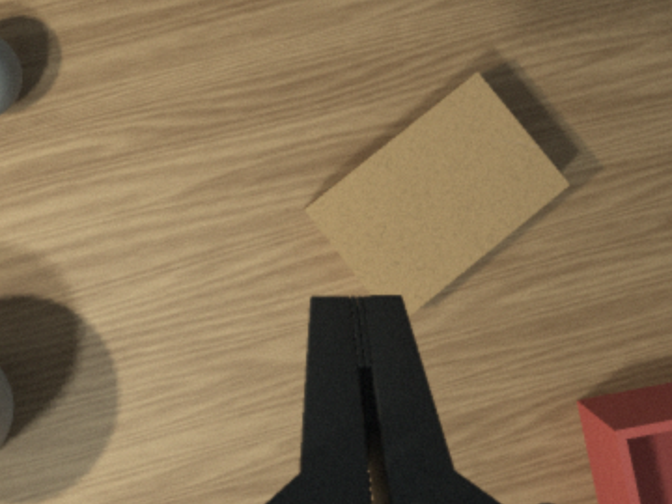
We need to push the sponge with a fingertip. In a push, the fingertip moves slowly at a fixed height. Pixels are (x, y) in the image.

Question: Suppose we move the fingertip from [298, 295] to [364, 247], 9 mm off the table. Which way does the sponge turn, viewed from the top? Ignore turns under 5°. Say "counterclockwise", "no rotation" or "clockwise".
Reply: no rotation
